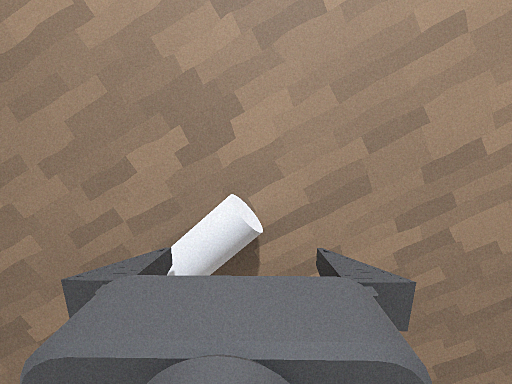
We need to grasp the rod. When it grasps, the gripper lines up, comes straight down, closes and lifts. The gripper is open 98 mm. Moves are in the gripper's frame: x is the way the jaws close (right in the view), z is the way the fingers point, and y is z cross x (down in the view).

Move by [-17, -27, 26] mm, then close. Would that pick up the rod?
No.

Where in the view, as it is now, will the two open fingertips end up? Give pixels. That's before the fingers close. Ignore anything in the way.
[160, 207] and [287, 207]

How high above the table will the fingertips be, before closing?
21 mm

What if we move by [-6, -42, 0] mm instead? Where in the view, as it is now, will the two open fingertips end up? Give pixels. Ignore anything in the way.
[157, 195] and [311, 196]

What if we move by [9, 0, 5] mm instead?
[188, 252] and [328, 253]
